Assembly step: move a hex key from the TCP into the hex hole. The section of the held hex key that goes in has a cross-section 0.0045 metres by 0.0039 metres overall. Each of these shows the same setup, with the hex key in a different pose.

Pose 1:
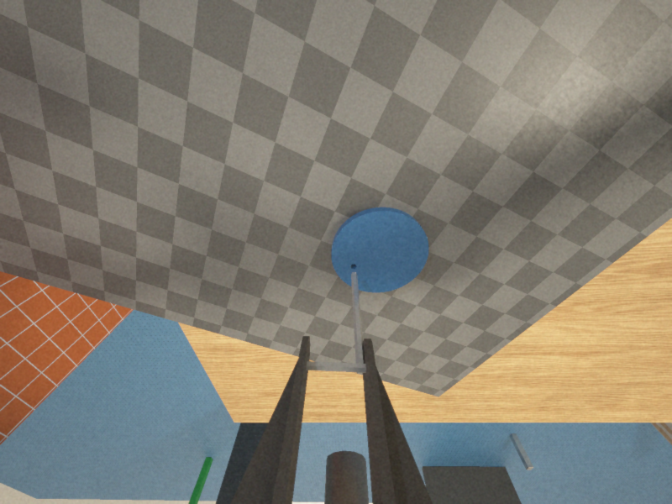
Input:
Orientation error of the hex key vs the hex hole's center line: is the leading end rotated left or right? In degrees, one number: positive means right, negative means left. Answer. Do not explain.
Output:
0.0
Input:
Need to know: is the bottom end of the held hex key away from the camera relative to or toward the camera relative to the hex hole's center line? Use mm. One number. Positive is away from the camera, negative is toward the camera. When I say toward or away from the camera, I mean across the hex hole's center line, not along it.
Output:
0
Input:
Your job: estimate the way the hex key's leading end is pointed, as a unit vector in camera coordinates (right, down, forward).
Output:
[0.02, -0.53, 0.85]

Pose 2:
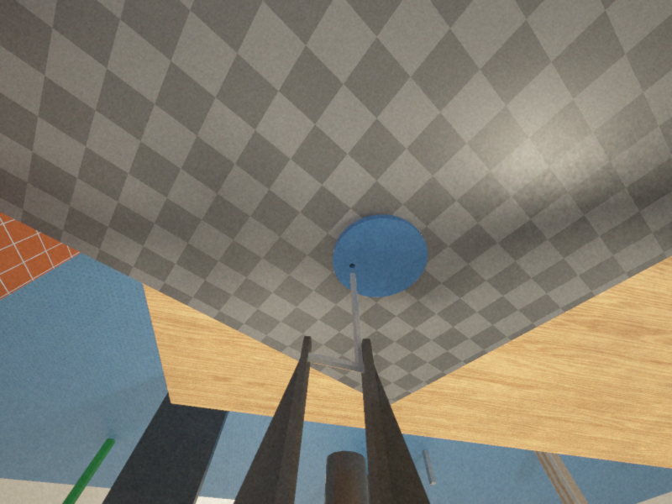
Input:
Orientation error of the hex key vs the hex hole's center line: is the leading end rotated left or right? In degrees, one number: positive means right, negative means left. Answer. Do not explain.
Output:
-0.2
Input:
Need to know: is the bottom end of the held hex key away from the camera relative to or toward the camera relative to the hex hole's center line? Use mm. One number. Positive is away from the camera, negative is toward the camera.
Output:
0
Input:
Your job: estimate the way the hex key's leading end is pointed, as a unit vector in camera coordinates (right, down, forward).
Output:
[0.01, -0.52, 0.85]

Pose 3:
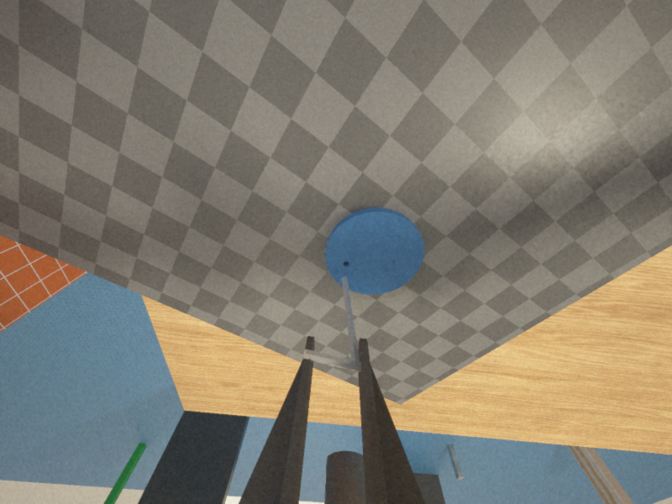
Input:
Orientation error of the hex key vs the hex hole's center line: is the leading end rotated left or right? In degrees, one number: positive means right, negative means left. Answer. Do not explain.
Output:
-3.9
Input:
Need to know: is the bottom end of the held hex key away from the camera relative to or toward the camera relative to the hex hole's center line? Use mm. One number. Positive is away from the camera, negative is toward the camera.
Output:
+9
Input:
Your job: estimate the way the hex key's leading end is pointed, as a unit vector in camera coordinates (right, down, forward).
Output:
[-0.05, -0.47, 0.88]

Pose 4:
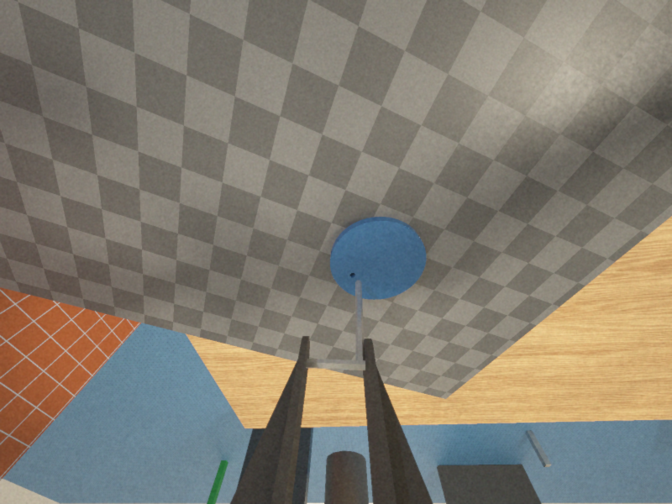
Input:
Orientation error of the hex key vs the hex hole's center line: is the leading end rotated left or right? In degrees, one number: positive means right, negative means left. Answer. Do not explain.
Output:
+2.2
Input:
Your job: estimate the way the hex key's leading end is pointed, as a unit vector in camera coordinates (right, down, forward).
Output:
[0.07, -0.42, 0.90]

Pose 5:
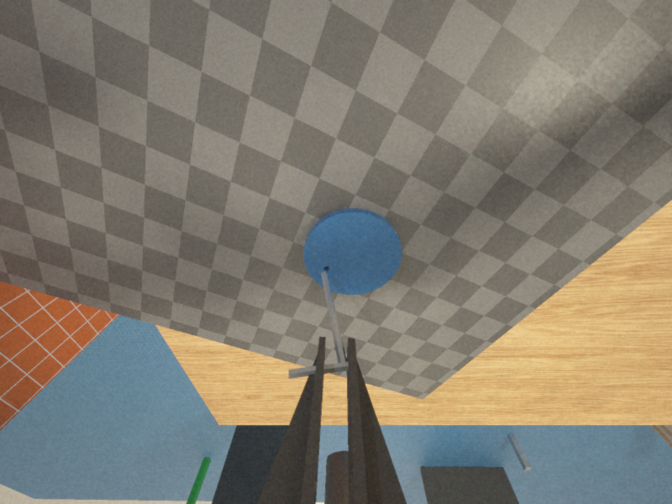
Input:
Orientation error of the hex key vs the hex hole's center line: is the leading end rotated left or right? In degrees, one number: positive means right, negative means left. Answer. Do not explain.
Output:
-10.6
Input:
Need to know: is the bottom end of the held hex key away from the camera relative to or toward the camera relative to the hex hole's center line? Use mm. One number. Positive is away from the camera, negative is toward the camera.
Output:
0
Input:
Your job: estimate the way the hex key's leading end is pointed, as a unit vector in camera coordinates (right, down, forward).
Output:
[-0.17, -0.53, 0.83]

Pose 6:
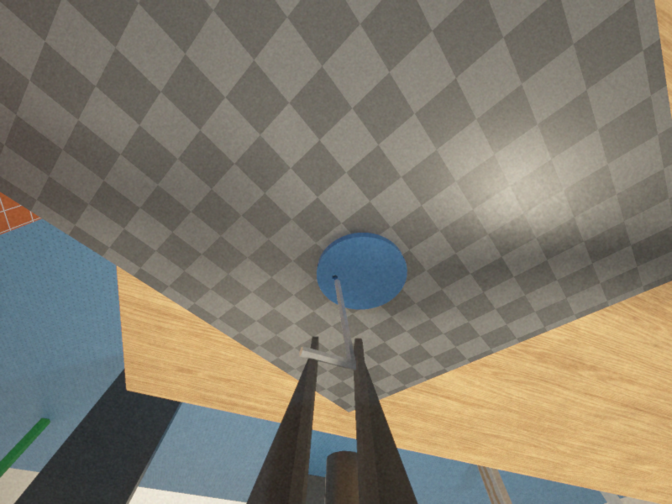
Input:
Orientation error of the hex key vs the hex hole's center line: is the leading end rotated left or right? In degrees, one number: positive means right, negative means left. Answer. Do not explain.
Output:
-6.2
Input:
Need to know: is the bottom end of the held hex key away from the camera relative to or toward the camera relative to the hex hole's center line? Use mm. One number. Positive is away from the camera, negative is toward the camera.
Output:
-5
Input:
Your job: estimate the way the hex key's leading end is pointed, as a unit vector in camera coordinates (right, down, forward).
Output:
[-0.09, -0.43, 0.90]

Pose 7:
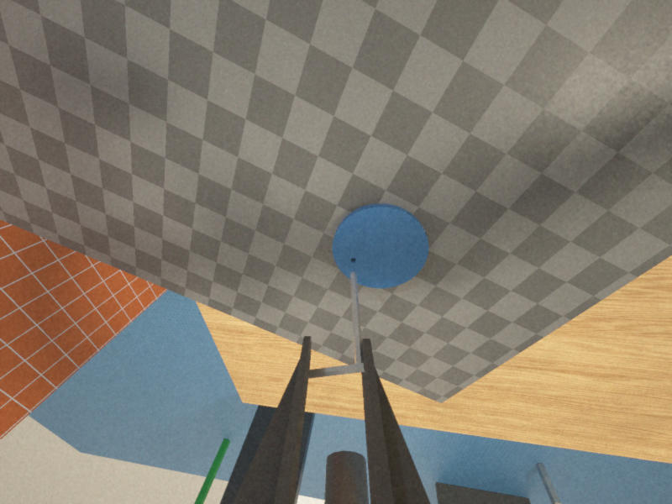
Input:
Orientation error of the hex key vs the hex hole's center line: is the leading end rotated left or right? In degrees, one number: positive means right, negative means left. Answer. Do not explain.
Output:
-7.4
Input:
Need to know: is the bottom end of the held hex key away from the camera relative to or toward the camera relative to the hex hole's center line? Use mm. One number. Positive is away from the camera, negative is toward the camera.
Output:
+1
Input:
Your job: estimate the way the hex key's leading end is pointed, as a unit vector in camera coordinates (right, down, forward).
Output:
[0.02, -0.53, 0.85]

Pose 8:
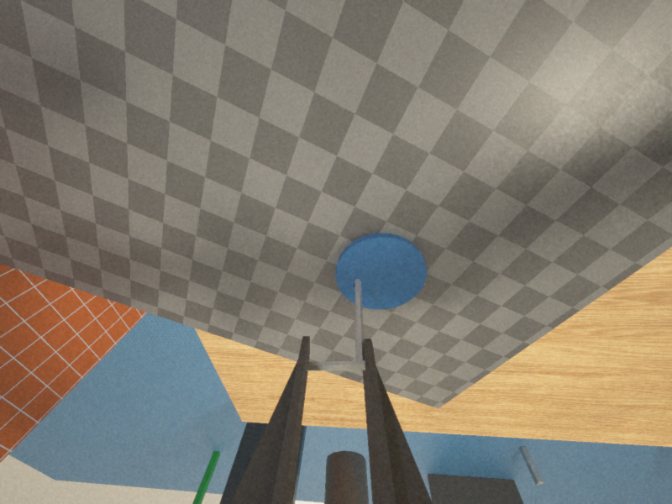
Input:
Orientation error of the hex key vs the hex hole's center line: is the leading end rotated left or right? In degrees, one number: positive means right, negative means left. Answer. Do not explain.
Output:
-0.5
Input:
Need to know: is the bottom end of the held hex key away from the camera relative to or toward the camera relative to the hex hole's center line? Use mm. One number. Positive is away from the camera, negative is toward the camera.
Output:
-15
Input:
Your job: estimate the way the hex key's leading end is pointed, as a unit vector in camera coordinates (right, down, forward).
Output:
[0.07, -0.44, 0.90]
